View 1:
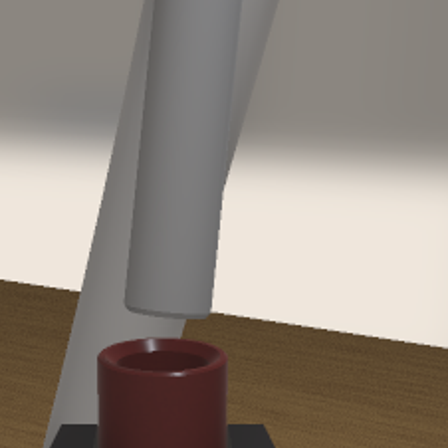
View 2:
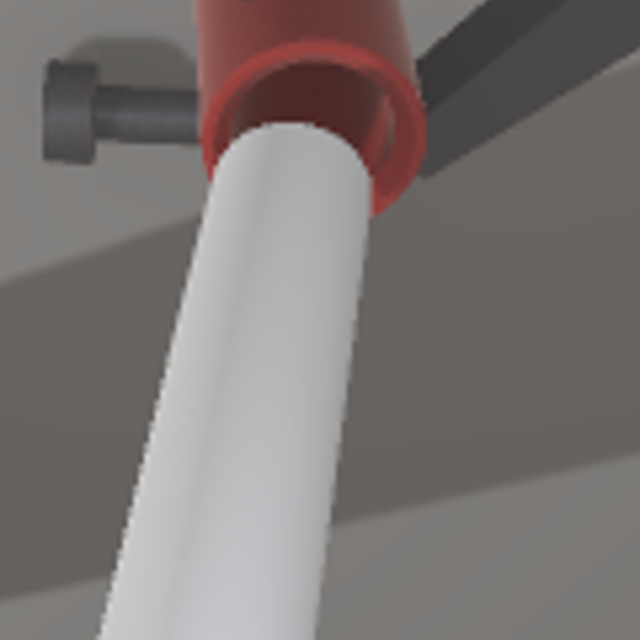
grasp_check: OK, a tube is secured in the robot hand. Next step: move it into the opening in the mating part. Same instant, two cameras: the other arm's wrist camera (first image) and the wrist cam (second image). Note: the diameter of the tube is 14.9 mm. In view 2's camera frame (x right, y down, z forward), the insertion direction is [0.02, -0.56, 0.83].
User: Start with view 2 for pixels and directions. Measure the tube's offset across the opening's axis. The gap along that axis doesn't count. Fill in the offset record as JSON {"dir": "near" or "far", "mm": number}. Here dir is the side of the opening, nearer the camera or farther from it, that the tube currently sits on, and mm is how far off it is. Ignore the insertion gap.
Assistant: {"dir": "far", "mm": 1}
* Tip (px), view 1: (166, 313)
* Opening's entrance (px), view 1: (162, 354)
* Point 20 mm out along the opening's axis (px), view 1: (162, 235)
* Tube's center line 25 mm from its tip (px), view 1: (181, 166)
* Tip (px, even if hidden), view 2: (293, 185)
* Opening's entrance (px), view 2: (314, 142)
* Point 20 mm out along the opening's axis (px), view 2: (328, 257)
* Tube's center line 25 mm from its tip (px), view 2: (264, 339)
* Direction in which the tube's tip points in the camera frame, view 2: [0.17, -0.55, 0.82]
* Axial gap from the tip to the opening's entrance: 6 mm
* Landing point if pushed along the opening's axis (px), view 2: (289, 151)
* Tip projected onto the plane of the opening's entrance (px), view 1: (166, 350)
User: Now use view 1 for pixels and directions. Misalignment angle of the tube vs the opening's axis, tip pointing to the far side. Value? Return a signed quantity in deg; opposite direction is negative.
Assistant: -7
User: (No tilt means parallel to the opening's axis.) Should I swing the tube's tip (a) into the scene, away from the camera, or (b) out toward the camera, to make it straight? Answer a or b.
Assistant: a
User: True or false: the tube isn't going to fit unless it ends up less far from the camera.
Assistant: True
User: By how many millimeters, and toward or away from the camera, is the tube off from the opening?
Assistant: 2 mm away from the camera.
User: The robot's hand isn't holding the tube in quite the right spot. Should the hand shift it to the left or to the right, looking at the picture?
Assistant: It should shift it to the left.
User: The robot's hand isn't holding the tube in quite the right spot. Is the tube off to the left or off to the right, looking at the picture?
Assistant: It's off to the right.
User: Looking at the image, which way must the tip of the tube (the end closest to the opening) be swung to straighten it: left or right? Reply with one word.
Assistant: right
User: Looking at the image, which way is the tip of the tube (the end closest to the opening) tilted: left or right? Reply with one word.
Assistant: left
